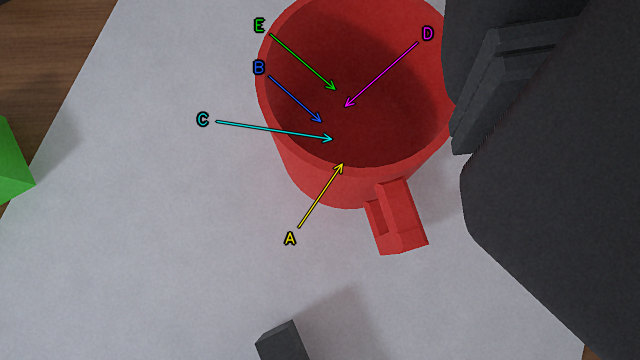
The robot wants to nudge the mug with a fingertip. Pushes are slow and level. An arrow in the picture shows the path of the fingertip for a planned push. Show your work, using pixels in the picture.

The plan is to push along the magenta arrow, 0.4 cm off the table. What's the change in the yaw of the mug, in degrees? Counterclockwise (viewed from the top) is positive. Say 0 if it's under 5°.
Center of mass: (355, 131)
Path: (417, 42) to (345, 105)
Looking along the push, its line passes 2.2 cm right of the center of mass.
Pushing on the right turns it counterclockwise.
Answer: 26
